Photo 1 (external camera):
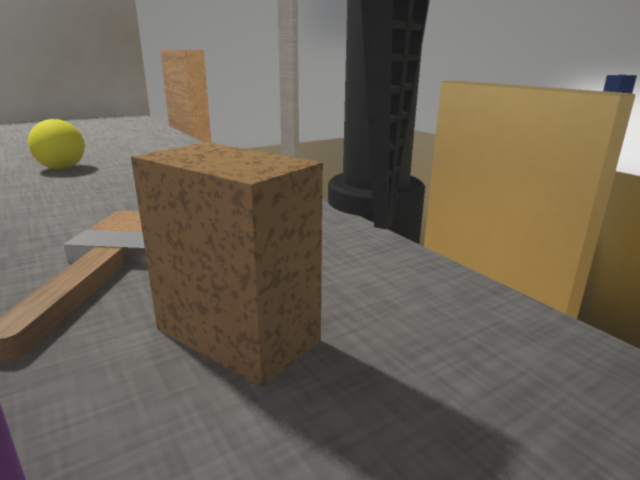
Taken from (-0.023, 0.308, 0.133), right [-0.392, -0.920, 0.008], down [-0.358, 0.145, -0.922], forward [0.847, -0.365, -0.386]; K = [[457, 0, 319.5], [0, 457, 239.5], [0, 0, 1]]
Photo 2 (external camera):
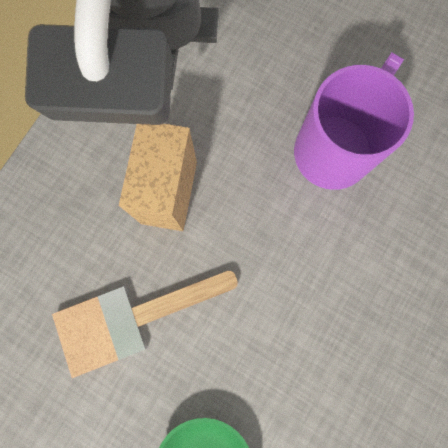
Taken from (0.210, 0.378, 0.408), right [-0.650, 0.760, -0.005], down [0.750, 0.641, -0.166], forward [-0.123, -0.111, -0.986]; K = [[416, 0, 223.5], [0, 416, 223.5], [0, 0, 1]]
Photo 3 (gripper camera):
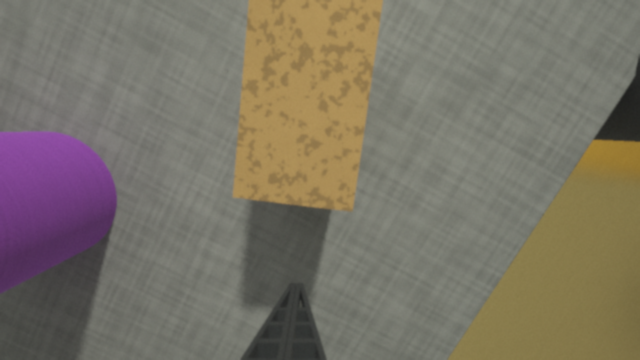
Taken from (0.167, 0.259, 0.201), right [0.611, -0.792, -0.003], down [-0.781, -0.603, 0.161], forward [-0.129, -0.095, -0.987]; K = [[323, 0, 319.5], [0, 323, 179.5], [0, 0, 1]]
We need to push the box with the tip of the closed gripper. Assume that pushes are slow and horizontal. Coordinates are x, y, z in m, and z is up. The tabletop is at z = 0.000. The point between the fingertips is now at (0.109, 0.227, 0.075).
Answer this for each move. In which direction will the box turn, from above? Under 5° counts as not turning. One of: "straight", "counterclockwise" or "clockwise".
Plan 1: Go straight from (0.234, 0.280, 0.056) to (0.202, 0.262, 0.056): clockwise
